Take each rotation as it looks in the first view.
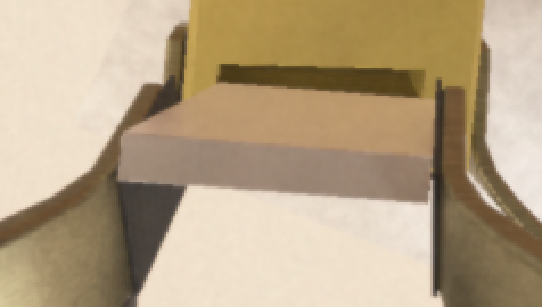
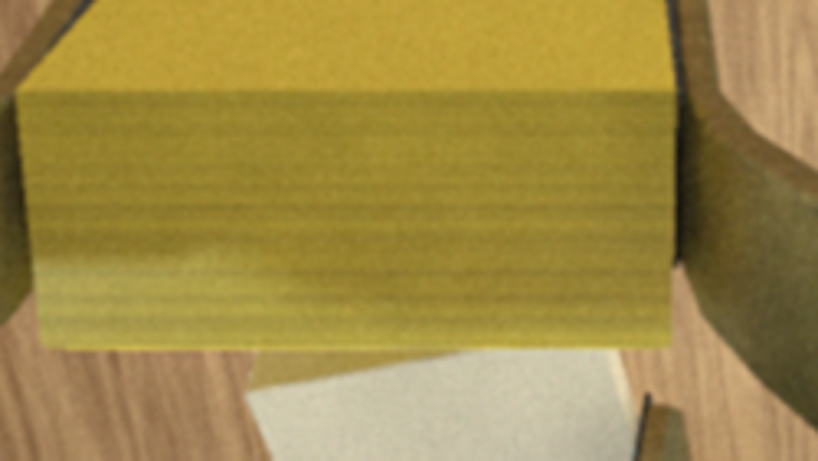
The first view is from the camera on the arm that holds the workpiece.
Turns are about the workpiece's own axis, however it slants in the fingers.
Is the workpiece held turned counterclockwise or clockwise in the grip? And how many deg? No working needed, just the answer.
Clockwise, 4°

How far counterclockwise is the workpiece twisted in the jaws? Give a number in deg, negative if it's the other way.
-4
